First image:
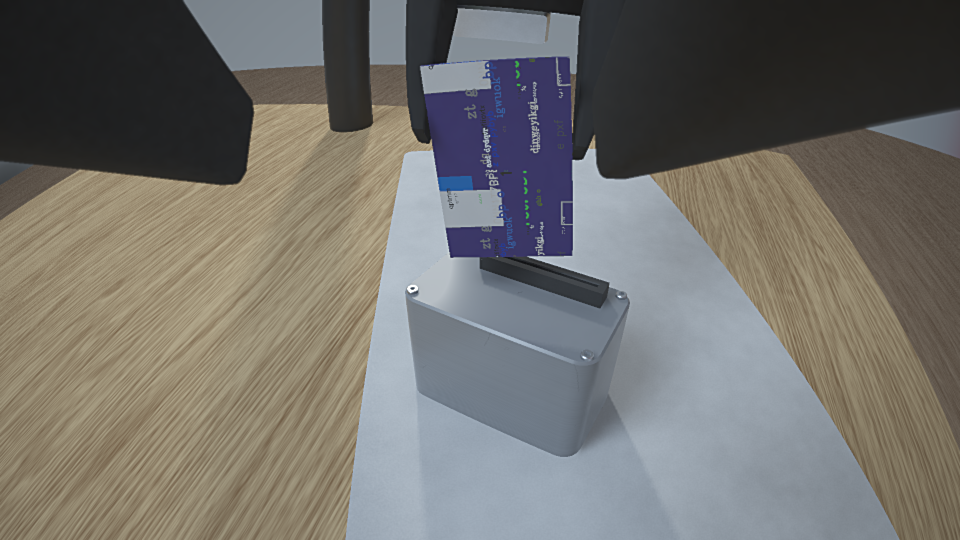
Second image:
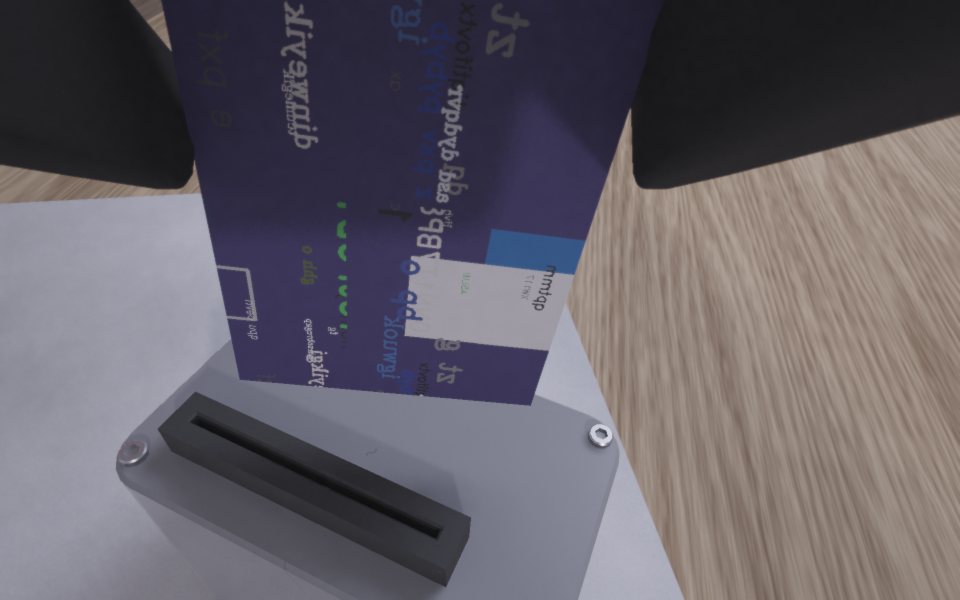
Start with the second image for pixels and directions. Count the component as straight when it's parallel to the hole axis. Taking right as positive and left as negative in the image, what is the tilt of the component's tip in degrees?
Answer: -6°

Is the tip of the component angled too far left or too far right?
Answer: Too far left

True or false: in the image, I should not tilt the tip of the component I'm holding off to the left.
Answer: True

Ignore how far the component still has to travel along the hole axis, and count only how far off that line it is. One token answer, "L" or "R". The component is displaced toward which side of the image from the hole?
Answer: R

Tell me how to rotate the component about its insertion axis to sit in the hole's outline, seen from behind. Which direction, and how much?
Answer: Clockwise, 24 degrees

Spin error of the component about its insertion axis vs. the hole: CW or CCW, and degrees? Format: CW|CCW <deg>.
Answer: CCW 24

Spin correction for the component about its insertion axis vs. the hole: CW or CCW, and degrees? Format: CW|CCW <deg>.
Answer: CW 24

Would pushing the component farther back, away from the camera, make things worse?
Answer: Yes

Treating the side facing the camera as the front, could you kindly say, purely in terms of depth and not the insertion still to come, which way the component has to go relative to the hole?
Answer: Toward the front
